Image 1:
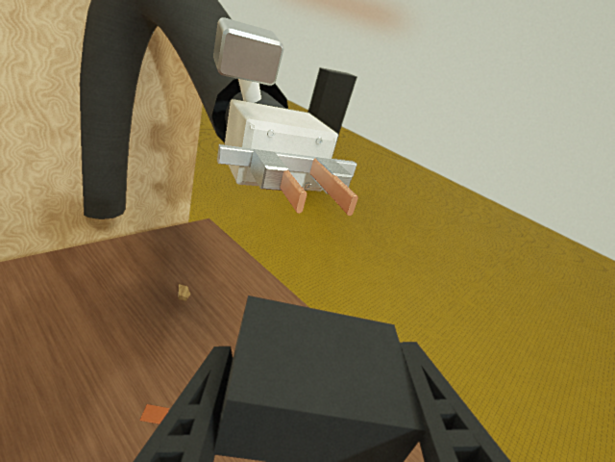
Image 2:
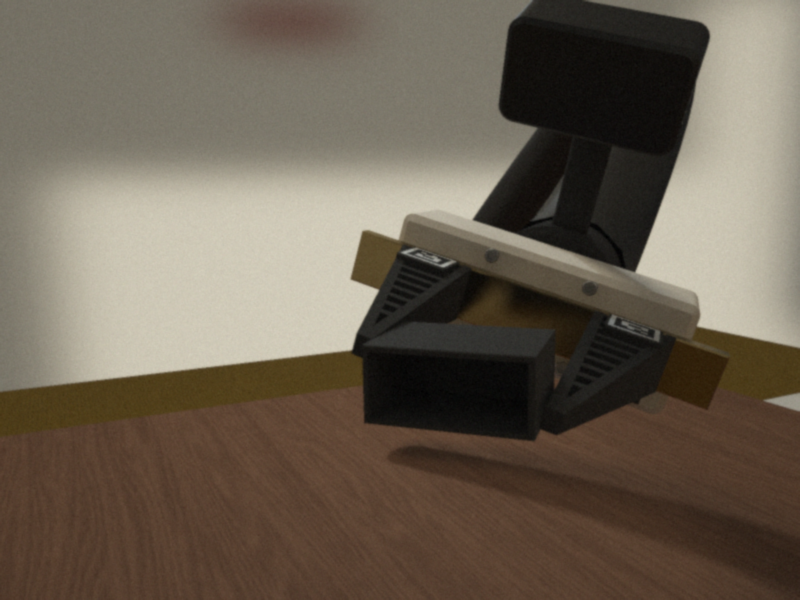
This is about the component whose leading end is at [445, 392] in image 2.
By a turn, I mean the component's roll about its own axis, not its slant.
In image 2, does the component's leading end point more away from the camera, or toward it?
toward
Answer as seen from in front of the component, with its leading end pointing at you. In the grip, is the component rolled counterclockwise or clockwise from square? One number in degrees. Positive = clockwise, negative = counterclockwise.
-17
